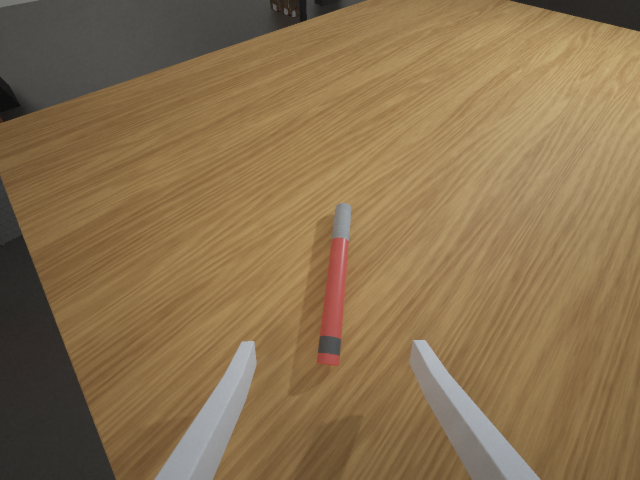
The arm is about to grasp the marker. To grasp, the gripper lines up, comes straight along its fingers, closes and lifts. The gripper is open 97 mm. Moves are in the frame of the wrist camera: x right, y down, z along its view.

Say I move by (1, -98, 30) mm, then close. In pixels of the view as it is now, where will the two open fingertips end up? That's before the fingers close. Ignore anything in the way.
(268, 202) and (396, 202)

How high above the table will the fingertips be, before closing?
57 mm

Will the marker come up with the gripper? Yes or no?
No
